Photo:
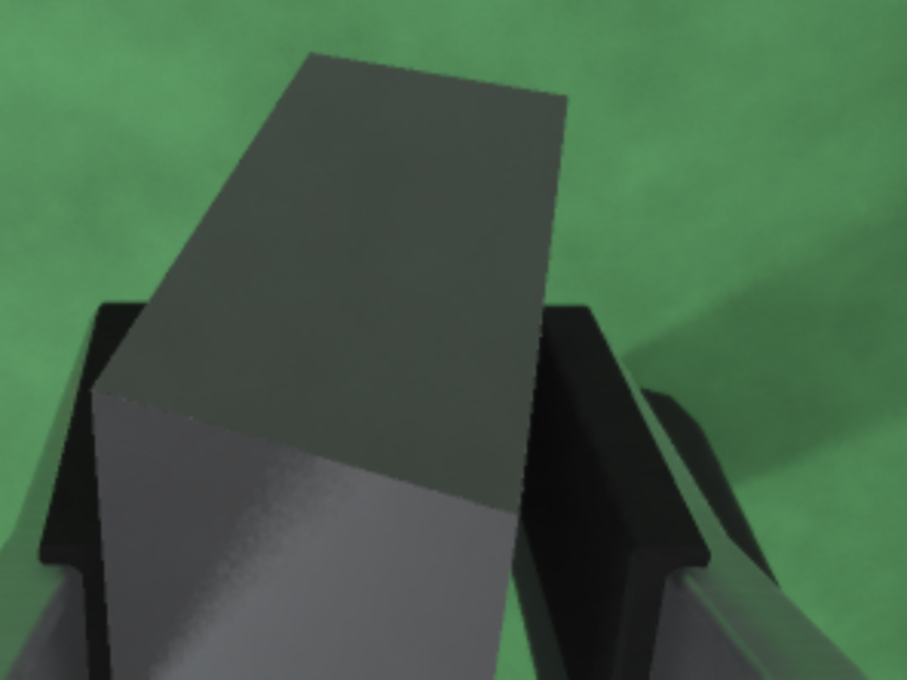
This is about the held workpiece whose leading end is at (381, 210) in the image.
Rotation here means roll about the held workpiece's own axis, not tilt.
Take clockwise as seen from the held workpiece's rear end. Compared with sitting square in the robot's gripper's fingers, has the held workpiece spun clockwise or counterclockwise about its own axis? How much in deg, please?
19° counterclockwise
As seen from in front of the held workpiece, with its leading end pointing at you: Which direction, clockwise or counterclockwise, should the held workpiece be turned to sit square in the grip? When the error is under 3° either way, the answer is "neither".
Counterclockwise
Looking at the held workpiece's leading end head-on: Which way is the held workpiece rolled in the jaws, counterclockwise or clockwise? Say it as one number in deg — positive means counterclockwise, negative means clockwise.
-19
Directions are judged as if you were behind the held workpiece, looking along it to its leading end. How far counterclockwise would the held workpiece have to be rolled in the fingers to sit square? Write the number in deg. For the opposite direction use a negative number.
-19
